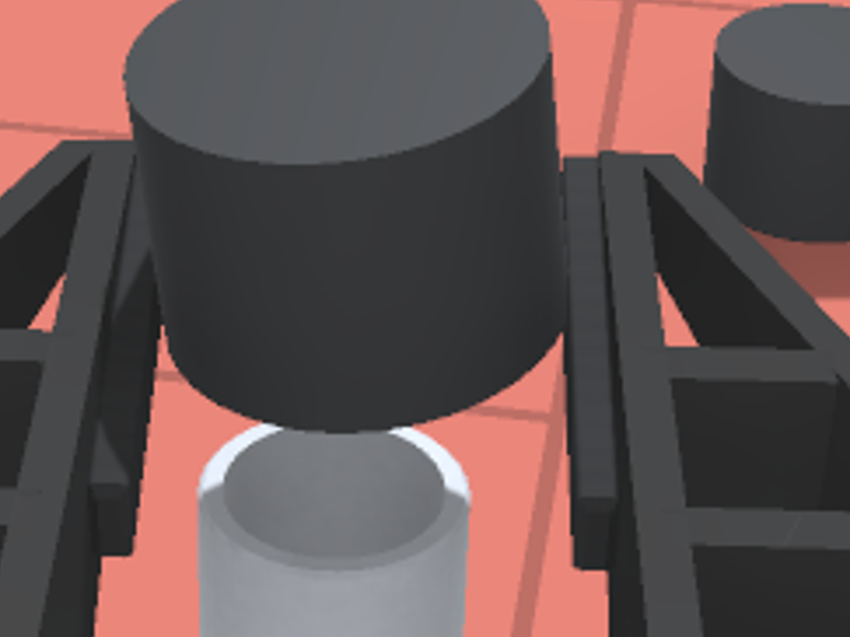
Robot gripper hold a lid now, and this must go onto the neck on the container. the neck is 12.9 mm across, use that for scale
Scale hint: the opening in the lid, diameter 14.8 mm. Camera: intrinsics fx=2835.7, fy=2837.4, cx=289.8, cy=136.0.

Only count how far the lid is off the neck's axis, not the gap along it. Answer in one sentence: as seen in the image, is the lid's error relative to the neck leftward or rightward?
Its error is rightward.

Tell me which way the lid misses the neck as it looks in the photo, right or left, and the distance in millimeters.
Right, 1.4 millimeters

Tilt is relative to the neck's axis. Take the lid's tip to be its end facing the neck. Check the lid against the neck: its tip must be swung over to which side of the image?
Left

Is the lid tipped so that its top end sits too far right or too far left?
left

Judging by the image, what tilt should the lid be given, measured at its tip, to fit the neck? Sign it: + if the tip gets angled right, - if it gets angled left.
-6.6°
